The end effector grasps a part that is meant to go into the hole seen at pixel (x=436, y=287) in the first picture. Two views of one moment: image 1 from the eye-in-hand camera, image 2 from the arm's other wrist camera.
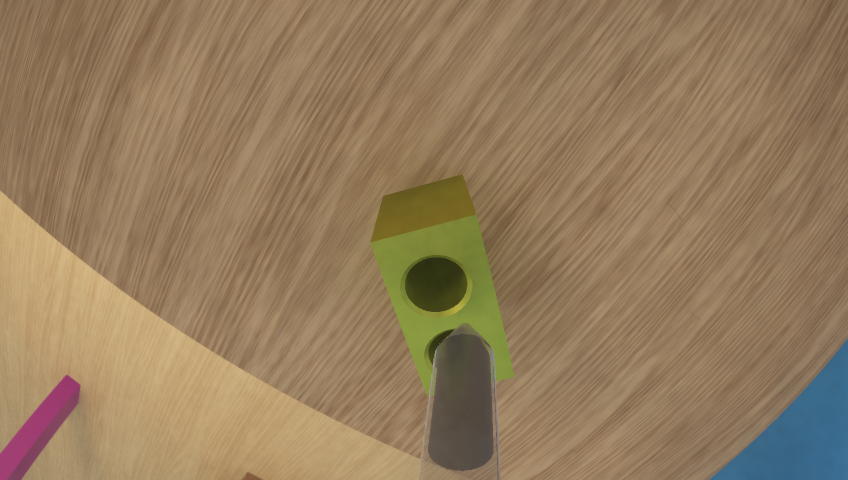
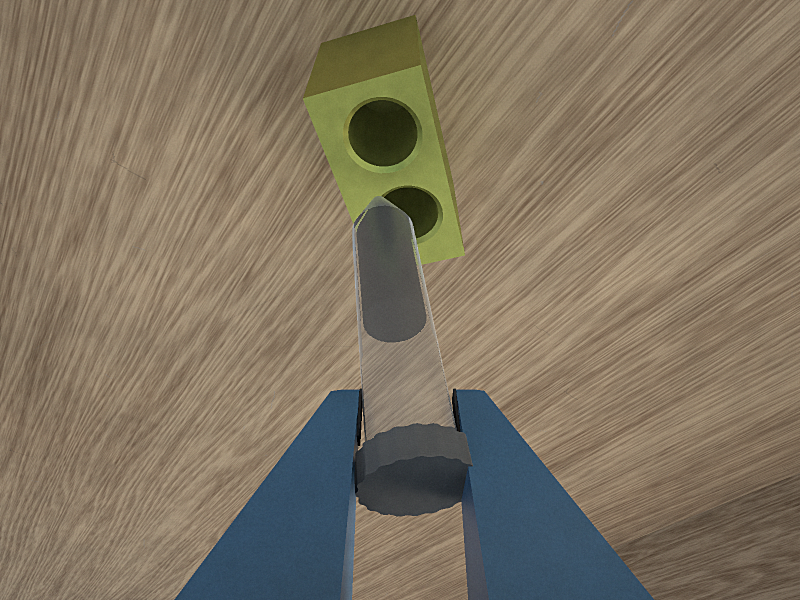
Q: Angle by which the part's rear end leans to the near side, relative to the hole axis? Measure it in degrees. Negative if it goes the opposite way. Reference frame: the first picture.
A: +1
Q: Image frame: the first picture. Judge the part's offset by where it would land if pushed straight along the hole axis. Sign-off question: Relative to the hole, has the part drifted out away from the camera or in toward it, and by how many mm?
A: Out away from the camera, 15.4 mm
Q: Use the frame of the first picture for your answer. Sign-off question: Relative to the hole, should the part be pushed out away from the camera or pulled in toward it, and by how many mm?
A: In toward the camera, 15.4 mm
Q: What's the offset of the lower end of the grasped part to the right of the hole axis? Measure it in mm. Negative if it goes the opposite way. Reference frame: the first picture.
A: +10.4
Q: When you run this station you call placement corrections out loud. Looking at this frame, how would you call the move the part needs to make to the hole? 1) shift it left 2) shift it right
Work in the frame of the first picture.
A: 1
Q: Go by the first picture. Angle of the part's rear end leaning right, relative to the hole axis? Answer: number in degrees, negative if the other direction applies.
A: -6
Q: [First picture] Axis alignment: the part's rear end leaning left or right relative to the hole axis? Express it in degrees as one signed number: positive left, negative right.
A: +6
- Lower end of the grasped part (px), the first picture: (465, 328)
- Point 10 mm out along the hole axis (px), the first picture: (436, 299)
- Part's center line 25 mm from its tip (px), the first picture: (464, 365)
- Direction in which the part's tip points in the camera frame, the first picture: [0.10, -0.38, 0.92]
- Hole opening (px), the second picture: (407, 217)
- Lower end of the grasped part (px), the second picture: (378, 202)
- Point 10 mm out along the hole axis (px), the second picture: (408, 230)
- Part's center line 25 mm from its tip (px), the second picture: (383, 238)
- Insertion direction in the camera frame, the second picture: [-0.02, -0.69, 0.72]
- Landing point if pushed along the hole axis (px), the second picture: (379, 188)
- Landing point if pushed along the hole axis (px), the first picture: (463, 315)
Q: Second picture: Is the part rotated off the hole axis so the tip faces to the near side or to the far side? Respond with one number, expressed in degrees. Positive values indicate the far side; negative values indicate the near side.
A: 0
